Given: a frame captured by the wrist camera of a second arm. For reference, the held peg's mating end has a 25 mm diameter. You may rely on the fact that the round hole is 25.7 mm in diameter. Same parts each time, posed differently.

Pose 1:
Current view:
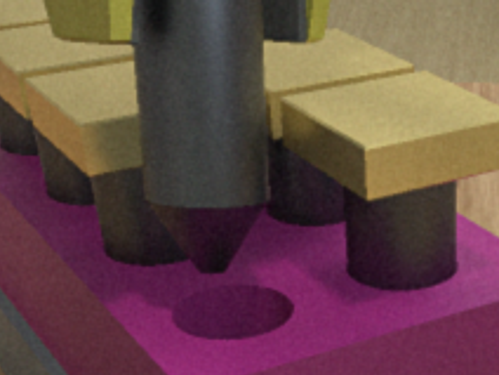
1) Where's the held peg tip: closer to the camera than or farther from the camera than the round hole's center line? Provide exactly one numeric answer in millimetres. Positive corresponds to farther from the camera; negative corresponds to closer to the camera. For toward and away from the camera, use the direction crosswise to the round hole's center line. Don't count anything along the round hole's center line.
+4.1
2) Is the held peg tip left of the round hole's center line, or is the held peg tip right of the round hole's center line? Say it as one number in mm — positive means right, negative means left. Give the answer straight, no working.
-3.3
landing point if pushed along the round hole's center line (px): (216, 304)

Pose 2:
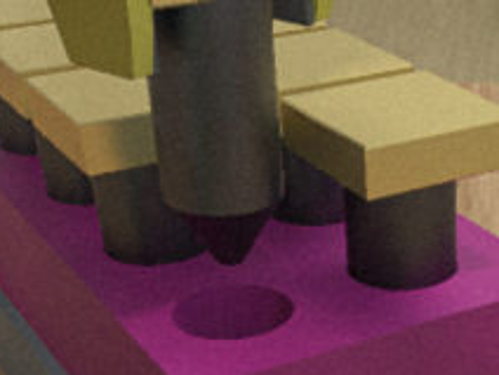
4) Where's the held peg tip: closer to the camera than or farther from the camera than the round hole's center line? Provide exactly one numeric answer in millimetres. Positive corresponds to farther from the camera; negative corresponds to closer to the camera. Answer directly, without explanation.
+10.2
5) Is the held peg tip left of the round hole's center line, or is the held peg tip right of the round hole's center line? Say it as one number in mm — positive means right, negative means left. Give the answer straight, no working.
+0.8
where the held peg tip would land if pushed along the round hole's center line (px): (234, 290)

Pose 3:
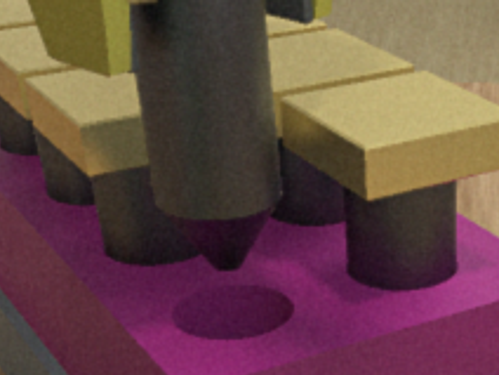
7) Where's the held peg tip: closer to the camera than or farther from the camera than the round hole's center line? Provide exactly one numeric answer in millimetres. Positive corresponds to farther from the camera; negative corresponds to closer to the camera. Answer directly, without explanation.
0.0
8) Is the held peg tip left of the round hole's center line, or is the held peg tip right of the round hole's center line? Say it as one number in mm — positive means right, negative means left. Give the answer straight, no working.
0.0
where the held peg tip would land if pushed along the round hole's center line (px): (233, 311)

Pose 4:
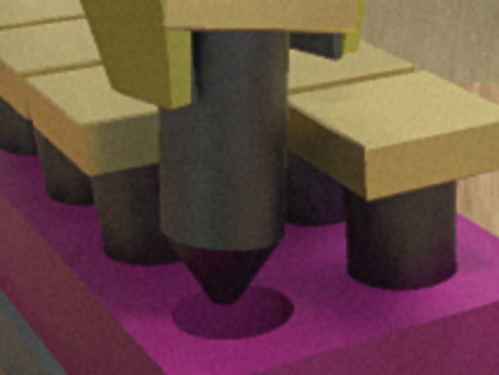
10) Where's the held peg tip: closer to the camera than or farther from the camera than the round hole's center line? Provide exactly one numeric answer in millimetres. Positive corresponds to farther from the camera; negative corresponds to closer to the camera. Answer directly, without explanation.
+2.1
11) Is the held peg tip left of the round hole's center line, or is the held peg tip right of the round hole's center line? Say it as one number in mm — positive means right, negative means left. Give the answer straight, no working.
-1.7
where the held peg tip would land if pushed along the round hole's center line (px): (224, 307)

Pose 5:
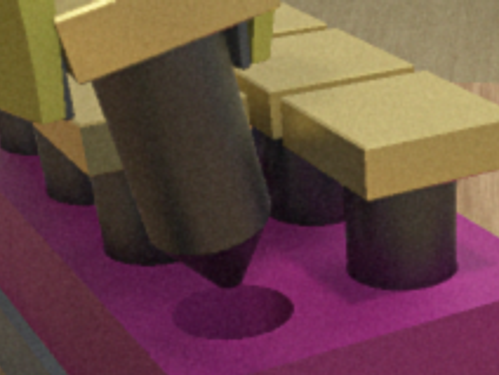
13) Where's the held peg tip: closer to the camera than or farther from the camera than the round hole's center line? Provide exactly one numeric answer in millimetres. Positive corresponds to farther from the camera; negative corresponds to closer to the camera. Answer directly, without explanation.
+0.1
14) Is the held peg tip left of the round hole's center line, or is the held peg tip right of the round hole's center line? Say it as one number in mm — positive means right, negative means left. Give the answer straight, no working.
+0.1
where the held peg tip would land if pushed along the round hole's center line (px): (233, 311)

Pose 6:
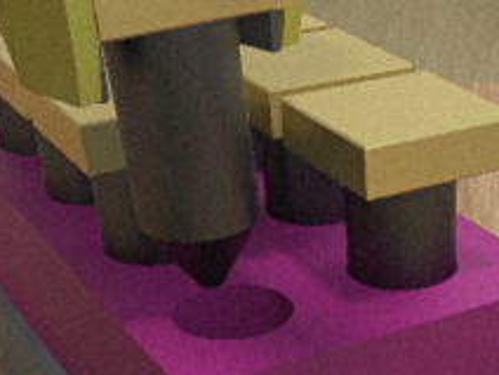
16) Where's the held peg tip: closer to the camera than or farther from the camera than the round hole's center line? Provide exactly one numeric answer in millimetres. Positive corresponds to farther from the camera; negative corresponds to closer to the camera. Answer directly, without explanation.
+5.2
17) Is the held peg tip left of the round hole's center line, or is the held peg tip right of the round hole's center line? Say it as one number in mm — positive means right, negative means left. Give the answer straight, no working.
-3.8
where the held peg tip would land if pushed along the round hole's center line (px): (214, 302)

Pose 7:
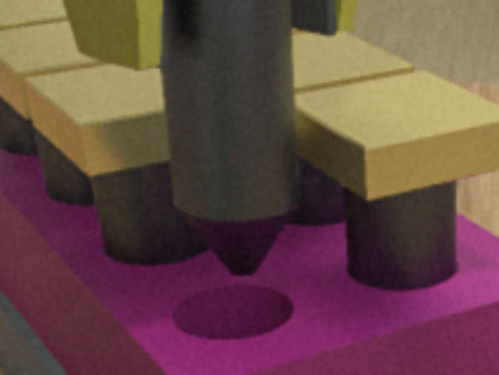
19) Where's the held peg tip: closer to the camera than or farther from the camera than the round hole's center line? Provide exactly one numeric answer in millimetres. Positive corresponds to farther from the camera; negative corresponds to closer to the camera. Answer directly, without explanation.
+1.1
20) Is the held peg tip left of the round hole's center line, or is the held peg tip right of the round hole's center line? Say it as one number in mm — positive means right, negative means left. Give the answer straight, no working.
+3.0
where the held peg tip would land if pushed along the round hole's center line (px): (247, 307)

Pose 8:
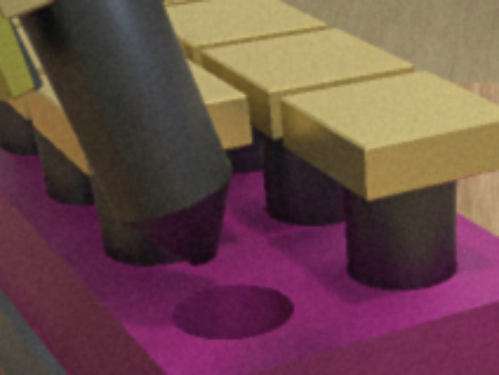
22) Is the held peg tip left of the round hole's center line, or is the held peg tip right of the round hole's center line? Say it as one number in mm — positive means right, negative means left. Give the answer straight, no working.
-4.6
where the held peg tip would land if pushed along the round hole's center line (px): (211, 311)
